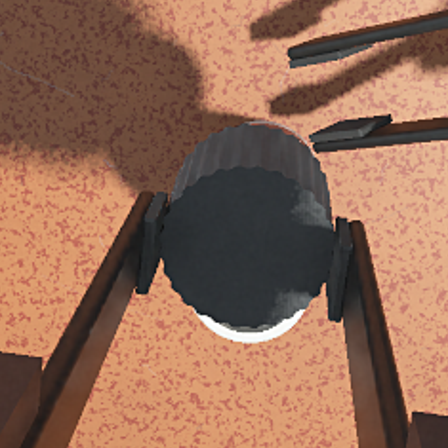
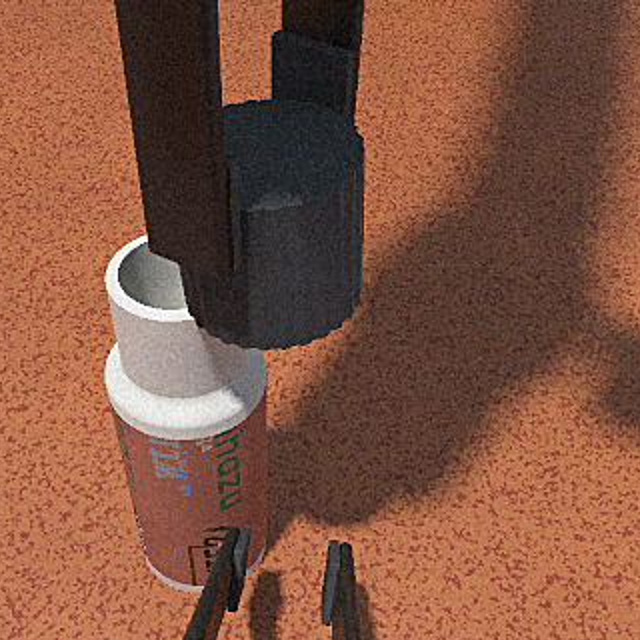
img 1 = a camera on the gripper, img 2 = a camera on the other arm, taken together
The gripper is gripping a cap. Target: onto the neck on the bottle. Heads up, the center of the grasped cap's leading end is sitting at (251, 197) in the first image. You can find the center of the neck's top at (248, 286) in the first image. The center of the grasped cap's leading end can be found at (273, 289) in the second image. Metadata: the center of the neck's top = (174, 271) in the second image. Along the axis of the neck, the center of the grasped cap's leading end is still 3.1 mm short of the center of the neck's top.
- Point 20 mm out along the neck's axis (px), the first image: (243, 325)
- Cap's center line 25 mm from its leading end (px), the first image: (246, 248)
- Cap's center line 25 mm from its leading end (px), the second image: (261, 153)
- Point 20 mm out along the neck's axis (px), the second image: (163, 170)
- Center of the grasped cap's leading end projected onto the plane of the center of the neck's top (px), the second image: (273, 303)
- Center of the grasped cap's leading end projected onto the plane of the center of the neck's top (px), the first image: (252, 193)
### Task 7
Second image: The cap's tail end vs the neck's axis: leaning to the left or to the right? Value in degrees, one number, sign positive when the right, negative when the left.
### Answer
-4.2
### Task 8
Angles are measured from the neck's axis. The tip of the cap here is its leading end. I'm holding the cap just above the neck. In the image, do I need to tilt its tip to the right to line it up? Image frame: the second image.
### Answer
No
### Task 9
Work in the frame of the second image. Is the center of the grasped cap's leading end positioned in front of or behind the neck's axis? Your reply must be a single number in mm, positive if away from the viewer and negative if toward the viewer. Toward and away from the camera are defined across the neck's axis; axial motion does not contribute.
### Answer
-10
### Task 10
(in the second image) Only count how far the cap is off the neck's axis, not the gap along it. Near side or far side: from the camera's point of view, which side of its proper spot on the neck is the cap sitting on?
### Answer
Near side
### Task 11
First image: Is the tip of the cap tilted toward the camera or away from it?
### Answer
toward
